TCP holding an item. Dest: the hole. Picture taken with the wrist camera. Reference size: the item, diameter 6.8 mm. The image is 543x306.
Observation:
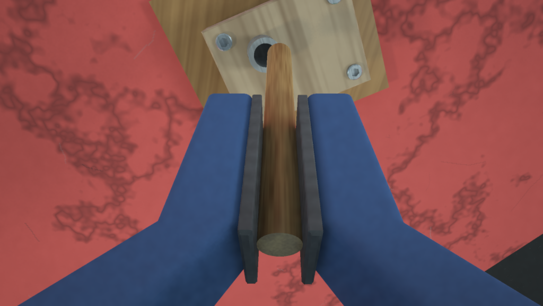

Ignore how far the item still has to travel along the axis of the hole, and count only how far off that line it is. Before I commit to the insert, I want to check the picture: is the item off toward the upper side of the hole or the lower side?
It's off toward the upper side in the picture.
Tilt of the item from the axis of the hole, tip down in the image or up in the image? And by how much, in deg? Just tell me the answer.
19° up
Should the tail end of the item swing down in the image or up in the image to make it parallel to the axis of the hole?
up
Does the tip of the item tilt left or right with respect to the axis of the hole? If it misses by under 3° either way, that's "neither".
right
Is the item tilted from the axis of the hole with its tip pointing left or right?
right
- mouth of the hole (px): (265,55)
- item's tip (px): (279,54)
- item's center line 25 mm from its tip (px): (279,105)
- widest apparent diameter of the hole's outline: 24 px
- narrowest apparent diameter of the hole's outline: 23 px
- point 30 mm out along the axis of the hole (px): (278,73)
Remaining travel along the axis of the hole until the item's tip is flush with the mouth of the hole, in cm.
Unclear when looking along the axis: probably 0.00 to 0.90 cm. A look from the side would settle it.
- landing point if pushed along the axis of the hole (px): (276,51)
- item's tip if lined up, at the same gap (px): (267,58)
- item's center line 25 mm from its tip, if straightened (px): (295,69)
